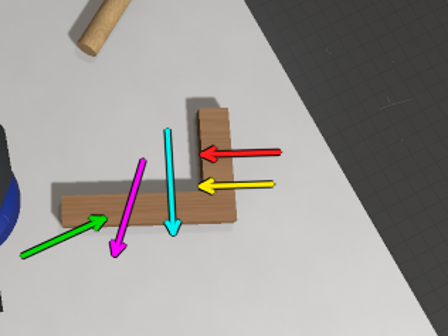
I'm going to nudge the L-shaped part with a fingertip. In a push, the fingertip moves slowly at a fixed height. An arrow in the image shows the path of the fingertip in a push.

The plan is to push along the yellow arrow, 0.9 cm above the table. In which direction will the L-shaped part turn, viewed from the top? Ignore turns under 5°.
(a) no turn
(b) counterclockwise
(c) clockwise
a
